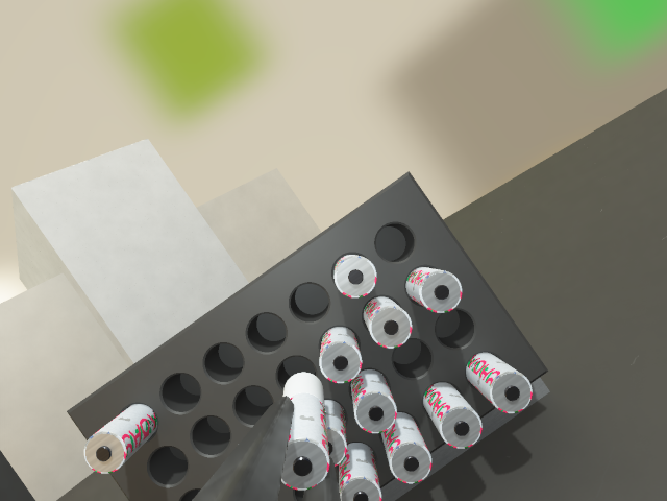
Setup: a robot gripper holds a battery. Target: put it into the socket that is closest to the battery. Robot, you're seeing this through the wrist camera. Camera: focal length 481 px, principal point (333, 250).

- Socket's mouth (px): (296, 376)
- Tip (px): (303, 391)
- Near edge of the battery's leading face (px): (308, 372)
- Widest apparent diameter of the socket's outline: 39 px
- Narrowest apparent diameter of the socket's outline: 38 px
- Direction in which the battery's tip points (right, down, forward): [-0.06, -0.09, 0.99]
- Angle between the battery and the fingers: 6°
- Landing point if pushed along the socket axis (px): (305, 381)
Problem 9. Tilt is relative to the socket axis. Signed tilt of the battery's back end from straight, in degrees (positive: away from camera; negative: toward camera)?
+4°
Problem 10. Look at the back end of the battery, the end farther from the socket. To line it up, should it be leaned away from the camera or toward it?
Toward it
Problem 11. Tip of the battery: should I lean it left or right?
Right.
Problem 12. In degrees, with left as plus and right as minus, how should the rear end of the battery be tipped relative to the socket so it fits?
+4°
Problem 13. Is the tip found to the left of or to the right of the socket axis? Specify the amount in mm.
Right, 4 mm
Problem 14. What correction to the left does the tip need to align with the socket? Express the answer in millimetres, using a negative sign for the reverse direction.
+4
